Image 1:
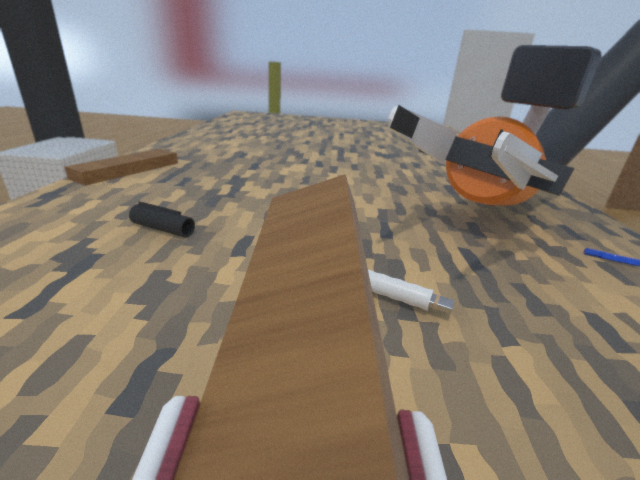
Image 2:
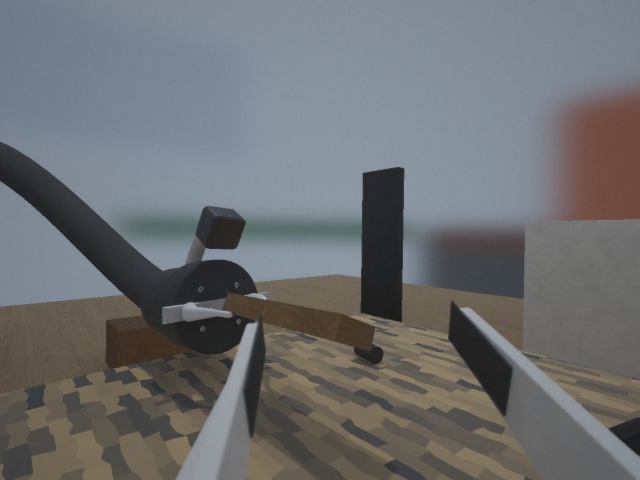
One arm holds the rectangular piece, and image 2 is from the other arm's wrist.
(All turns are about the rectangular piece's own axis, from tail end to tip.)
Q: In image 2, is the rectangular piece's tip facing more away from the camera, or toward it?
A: Toward
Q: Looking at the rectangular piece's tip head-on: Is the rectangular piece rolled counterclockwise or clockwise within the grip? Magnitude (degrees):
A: 23 deg clockwise
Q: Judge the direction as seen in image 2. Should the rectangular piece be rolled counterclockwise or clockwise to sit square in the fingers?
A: Counterclockwise
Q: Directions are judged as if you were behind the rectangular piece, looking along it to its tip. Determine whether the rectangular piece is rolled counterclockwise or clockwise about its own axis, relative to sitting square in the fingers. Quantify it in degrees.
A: 23 deg counterclockwise
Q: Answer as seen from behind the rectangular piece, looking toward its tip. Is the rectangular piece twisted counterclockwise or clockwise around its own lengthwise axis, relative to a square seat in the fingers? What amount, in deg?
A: 23 deg counterclockwise
